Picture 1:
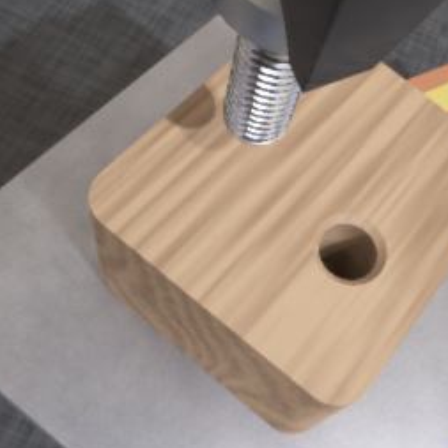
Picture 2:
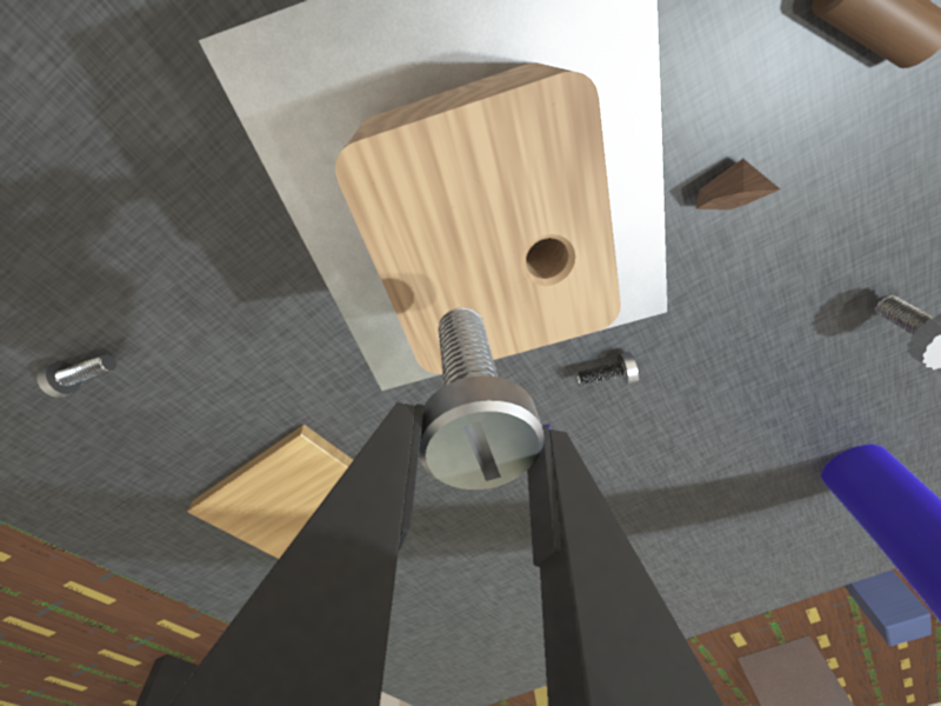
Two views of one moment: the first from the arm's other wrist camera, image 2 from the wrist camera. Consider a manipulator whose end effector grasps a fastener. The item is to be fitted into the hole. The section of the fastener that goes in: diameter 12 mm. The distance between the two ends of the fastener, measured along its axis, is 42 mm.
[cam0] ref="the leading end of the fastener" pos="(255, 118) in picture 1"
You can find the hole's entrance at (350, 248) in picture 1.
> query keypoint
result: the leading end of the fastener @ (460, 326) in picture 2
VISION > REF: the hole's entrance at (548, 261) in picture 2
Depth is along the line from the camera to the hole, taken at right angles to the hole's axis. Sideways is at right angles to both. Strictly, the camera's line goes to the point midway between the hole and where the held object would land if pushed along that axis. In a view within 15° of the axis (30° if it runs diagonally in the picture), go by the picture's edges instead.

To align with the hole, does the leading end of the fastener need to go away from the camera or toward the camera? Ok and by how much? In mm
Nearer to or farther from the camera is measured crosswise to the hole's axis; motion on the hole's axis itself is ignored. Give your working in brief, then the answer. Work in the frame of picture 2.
Picture 2: tip at (460, 326), hole at (548, 261)
Picture 1: tip at (255, 118), hole at (350, 248)
Let g be the gap along the axis, d the offset away from picture 2's camera, and s the offset to the right in picture 2
s ≈ -27.2 mm
In picture 2 it looks 3.4 mm out along the axis: 0.46 g + 0.87 d + 0.2 s = 3.4
In picture 1 it looks 8.7 mm out along the axis: 0.46 g - 0.89 d = 8.7
Solving: g = 19.1 mm, d = 0.1 mm
So: Toward, 0.1 mm

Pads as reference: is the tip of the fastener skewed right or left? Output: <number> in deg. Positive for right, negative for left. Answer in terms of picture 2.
-4

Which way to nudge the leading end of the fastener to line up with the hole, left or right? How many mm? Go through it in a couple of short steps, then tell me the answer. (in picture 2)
Tip at (460, 326), hole at (548, 261)
Gap along the axis ≈ 19.2 mm
Pushed straight in, it lands at (456, 291)
Its miss has a component of 96.4 px left
Scale that way ≈ 3.55 px/mm
Offset = 96.4 / 3.55 = 27.2 mm
So: Right, 27.2 mm

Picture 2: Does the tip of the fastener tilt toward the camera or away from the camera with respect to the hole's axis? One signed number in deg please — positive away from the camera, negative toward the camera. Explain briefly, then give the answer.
If it were straight, the fastener would be seen about 32° from end-on
It's seen about 33° from end-on
Its rear end leans 33 - 32 = 1° away from the camera, so its tip points toward the camera
So: -1

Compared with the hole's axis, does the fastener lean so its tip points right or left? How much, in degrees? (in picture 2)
Left, 1°

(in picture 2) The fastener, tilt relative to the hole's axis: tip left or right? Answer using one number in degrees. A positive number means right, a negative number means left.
-1

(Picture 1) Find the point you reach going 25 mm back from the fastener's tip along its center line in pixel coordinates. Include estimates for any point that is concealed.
(281, 29)

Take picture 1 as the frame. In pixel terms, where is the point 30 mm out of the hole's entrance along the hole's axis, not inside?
(400, 179)

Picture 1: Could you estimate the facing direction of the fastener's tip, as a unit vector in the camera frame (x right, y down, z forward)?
[-0.24, 0.39, 0.89]

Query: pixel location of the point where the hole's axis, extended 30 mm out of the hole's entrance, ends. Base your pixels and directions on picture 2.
(577, 314)

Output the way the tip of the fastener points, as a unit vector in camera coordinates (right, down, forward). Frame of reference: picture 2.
[-0.11, -0.58, 0.80]

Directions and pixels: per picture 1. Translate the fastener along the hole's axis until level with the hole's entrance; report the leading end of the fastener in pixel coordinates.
(241, 169)
